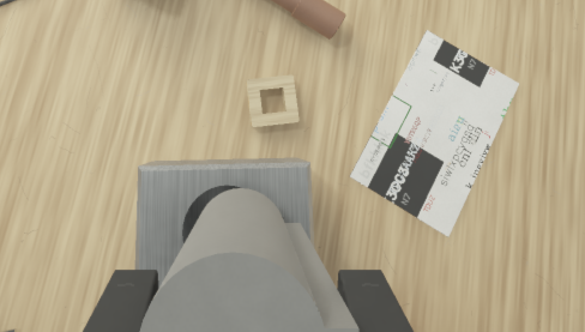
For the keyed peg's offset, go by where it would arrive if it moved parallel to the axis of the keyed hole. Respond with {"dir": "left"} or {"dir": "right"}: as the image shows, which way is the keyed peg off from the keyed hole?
{"dir": "right"}

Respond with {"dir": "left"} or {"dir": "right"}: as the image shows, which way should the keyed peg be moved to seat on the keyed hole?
{"dir": "left"}

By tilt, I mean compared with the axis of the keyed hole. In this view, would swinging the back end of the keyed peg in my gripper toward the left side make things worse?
Yes
